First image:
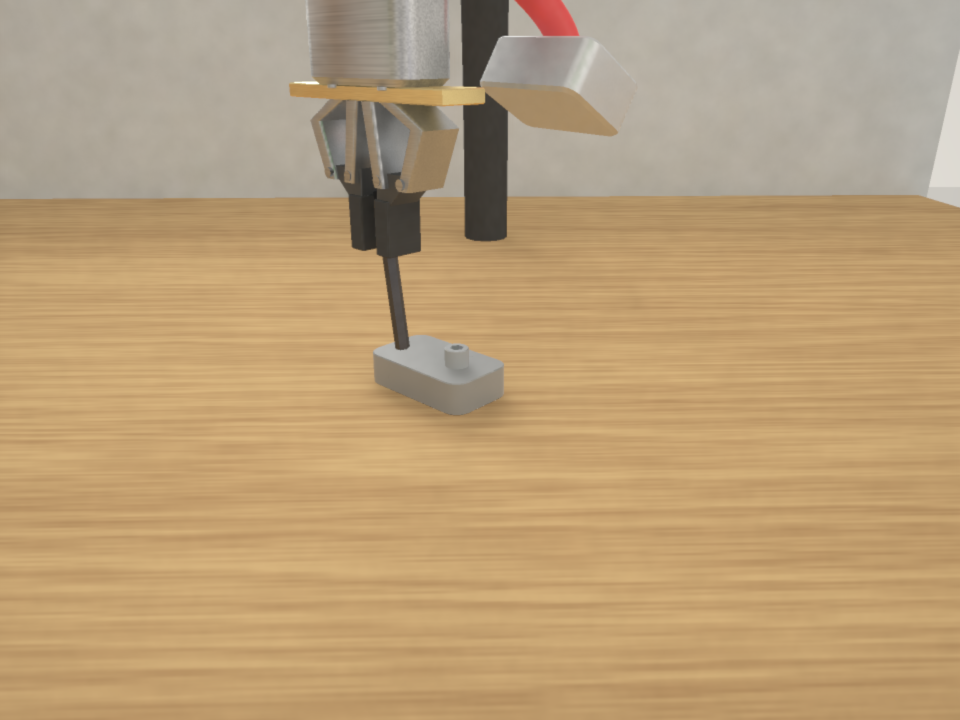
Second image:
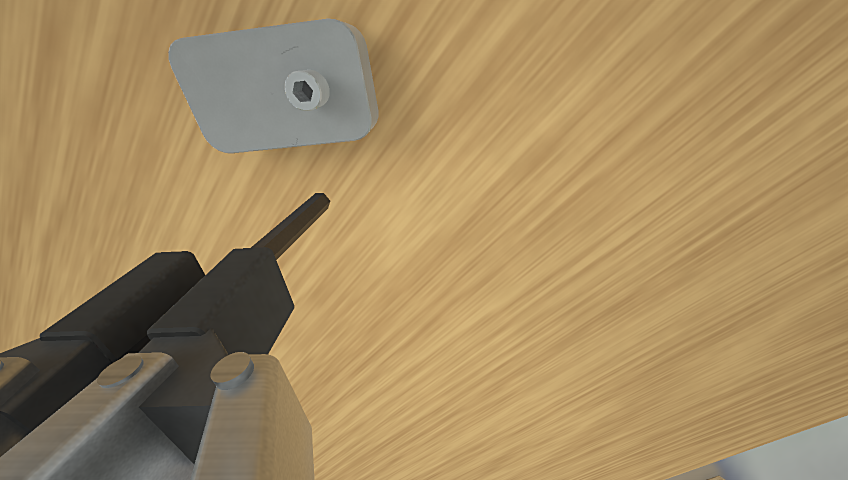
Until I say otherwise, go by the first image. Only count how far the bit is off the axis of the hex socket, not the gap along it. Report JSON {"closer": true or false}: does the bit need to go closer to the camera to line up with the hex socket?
{"closer": false}
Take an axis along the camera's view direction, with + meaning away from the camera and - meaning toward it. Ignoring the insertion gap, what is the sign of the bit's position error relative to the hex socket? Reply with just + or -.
-
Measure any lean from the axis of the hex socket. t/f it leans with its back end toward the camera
false
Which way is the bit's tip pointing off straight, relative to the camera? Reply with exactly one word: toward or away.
toward
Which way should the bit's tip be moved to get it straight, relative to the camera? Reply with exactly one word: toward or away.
away
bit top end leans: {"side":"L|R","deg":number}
{"side":"L","deg":5.6}
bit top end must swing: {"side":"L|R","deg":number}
{"side":"R","deg":5.6}
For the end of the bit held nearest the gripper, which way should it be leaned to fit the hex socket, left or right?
right
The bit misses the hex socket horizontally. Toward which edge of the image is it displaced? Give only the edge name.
left
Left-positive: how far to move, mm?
-26.3 mm
